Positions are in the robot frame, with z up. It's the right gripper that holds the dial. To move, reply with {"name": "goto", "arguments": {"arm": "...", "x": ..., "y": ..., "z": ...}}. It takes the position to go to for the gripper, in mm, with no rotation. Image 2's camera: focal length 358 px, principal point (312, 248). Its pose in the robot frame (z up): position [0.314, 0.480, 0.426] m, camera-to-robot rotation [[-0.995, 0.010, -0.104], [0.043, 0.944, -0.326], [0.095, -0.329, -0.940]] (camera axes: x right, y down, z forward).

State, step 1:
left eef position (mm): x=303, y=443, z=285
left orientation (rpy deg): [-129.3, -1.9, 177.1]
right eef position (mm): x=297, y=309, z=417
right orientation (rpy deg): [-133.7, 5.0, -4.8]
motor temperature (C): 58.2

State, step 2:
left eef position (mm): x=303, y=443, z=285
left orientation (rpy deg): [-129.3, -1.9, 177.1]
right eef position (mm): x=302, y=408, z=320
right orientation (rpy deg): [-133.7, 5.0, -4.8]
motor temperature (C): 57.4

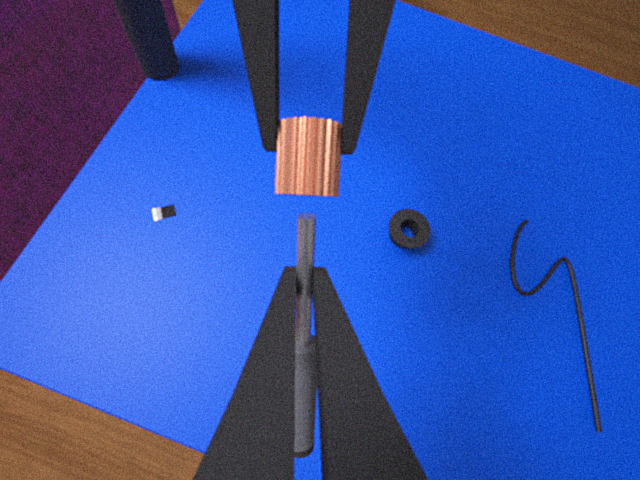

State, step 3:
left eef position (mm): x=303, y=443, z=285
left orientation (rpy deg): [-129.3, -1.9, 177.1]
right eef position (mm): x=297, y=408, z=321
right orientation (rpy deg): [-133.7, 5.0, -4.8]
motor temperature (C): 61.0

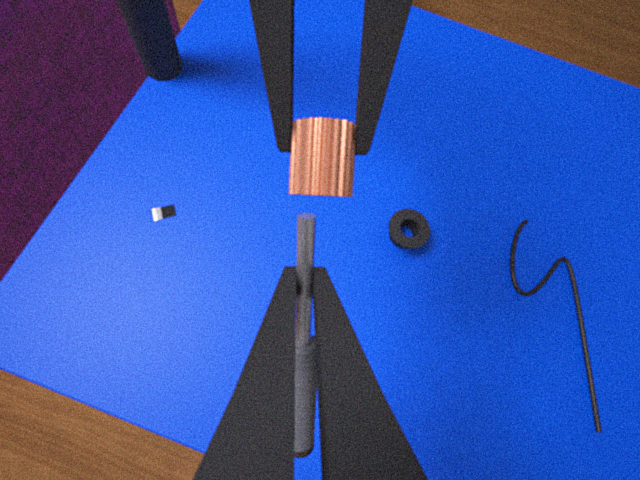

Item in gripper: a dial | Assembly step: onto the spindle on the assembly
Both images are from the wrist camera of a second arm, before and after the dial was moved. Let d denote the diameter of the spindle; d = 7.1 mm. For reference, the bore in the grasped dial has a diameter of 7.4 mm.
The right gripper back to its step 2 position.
{"name": "goto", "arguments": {"arm": "right", "x": 302, "y": 408, "z": 320}}
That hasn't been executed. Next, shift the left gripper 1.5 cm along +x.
{"name": "goto", "arguments": {"arm": "left", "x": 318, "y": 443, "z": 285}}
